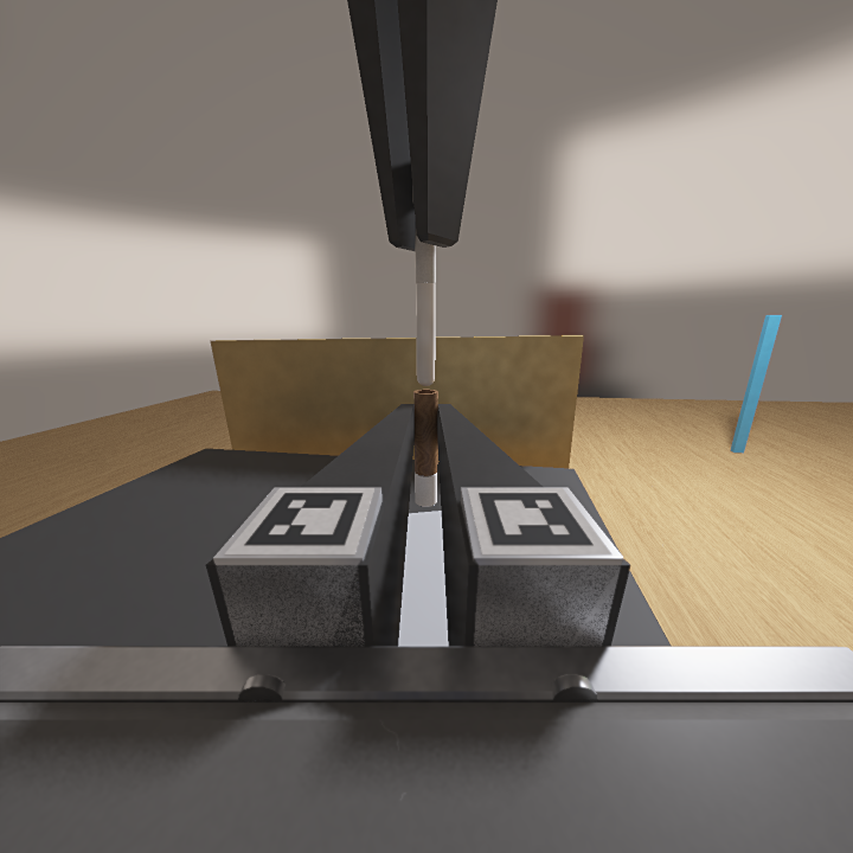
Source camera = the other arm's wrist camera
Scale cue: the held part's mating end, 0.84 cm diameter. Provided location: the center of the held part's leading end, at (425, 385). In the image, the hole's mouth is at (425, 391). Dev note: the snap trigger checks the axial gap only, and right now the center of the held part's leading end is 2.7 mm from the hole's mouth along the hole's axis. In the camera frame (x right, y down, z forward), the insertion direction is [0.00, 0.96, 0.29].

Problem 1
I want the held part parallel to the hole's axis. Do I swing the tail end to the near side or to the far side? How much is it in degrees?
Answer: 0 deg

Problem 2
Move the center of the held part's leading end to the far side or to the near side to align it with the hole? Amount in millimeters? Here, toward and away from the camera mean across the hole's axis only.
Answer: Hard to tell from this view: somewhere between 10.0 mm to the near side and 3.0 mm to the far side. I'd look again from closer, or from another side.

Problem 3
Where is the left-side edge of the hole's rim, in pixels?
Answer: (416, 391)

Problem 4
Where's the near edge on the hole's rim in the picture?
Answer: (425, 393)

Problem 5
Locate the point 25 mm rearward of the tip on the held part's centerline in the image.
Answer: (425, 329)

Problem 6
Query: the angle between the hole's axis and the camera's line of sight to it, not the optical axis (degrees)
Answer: 79 deg

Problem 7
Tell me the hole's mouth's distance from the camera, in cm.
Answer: 15.6 cm

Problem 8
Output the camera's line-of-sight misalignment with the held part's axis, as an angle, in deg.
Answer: 80 deg

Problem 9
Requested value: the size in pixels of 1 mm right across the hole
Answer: 2.1

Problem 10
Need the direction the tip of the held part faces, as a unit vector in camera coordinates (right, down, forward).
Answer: [0.00, 0.96, 0.29]

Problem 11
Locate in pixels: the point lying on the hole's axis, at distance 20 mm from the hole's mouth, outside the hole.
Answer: (425, 347)

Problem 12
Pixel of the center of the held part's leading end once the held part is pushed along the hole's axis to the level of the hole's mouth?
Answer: (425, 391)
